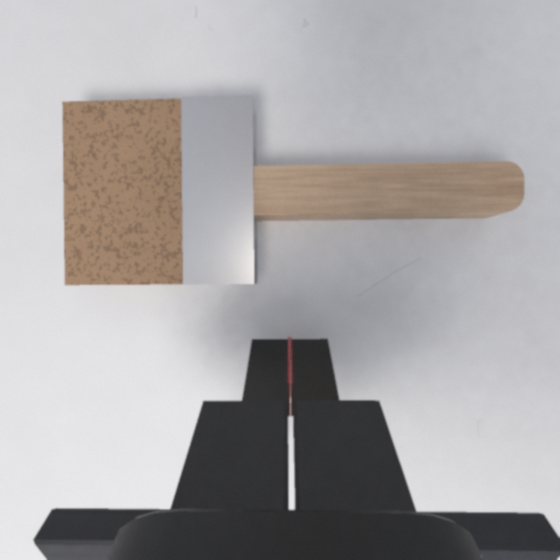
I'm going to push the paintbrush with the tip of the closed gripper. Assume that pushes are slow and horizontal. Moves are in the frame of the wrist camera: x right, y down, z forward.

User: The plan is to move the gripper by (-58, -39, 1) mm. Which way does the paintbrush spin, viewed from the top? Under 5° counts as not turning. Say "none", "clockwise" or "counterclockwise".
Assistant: clockwise
